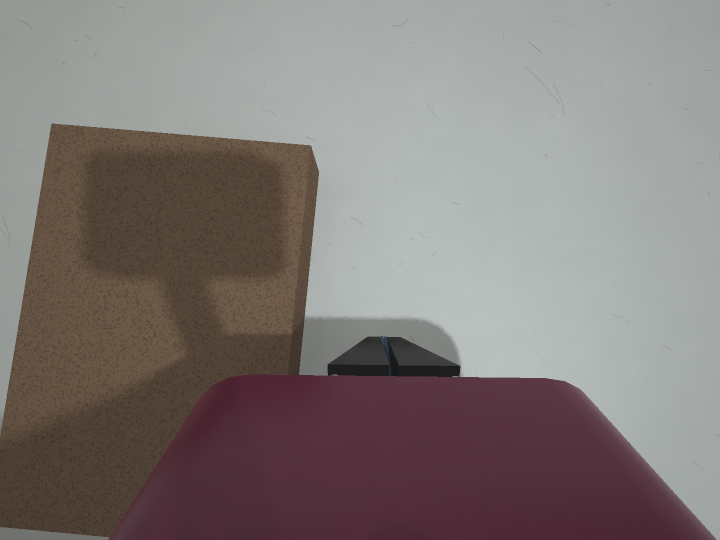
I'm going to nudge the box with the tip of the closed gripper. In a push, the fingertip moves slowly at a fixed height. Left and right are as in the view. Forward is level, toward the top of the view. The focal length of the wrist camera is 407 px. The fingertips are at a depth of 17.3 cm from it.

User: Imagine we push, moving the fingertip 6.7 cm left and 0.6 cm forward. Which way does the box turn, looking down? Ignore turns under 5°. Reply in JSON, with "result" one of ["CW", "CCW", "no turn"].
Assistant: {"result": "no turn"}
